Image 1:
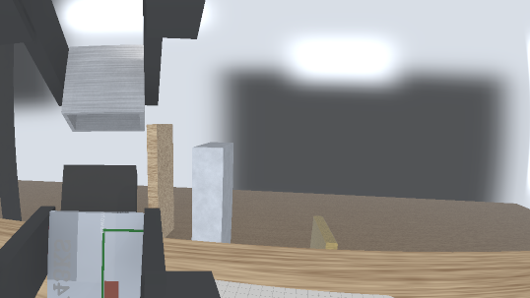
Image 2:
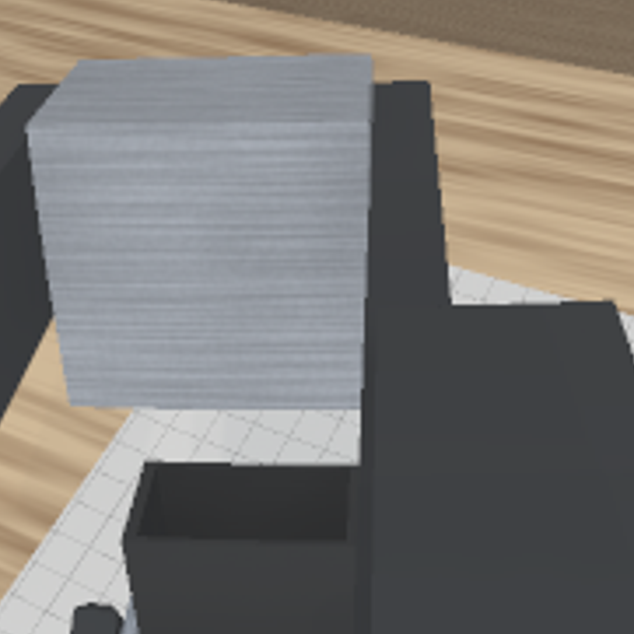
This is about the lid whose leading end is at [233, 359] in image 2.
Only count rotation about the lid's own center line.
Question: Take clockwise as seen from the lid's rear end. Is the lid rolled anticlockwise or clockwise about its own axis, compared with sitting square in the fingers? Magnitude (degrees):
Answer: 0 degrees
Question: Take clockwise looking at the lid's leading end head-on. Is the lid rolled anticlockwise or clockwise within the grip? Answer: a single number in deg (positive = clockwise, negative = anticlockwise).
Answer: 0
